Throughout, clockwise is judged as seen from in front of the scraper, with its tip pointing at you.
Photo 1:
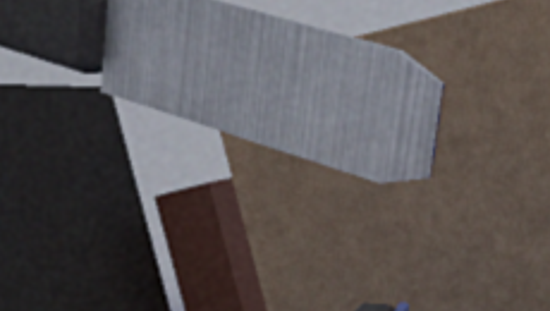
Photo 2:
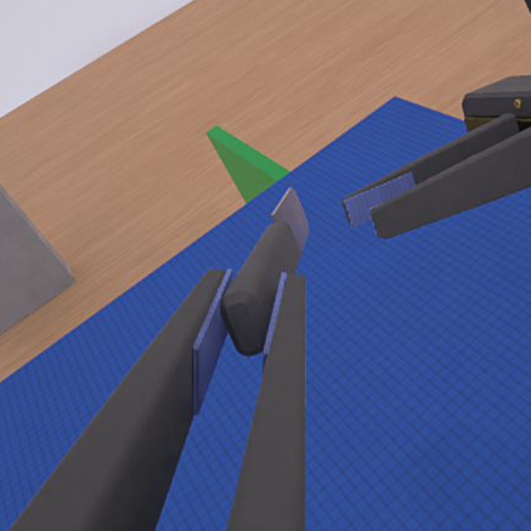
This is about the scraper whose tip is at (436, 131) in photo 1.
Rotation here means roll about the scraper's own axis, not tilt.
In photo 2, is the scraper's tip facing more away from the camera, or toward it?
away
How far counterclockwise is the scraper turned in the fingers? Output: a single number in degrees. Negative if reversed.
-25
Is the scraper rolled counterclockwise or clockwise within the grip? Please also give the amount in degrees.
25° clockwise
